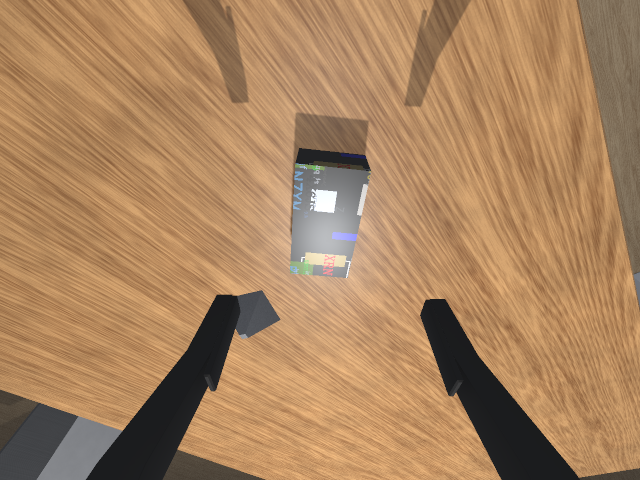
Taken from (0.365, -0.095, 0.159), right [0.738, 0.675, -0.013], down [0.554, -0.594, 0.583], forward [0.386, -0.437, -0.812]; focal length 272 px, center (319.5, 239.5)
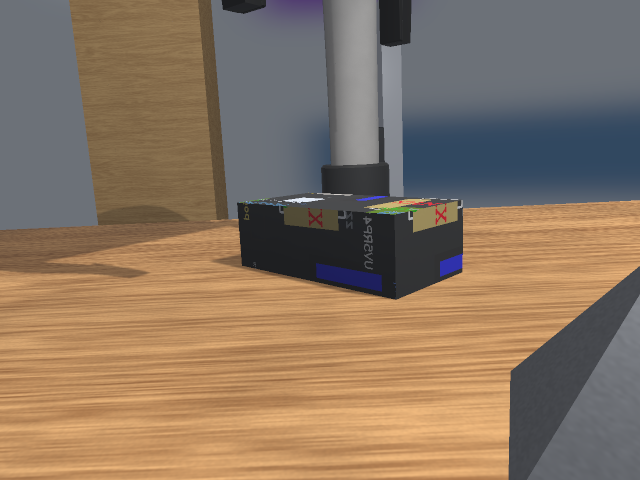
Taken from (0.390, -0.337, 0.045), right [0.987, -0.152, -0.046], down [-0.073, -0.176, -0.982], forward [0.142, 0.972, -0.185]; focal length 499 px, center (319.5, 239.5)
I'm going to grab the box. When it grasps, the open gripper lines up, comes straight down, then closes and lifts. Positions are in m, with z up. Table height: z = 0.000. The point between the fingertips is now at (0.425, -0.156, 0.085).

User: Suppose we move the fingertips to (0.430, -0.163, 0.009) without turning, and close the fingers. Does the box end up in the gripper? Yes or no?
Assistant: Yes
